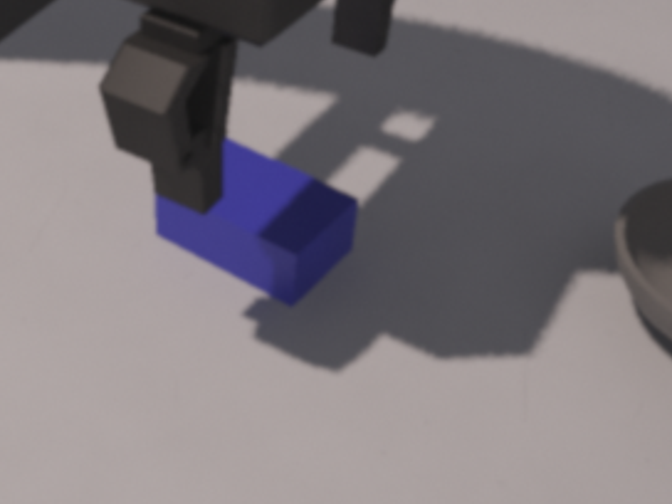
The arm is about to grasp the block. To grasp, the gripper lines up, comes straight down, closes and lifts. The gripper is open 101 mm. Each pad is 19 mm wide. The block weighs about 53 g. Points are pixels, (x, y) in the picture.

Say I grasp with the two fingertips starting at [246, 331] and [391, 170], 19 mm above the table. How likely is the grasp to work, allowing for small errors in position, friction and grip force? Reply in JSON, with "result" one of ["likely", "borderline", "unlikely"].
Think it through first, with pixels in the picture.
Way in: clear.
The fingers overlap it by 5 mm from their tips.
Width at the pads: 39 mm
Once gripped, the pads press on it head-on.
Weight: about 53 g
Center of mass: [255, 217], 28 mm horizontally from the middle of where it's gripped
The pads can hold that.
Answer: {"result": "likely"}
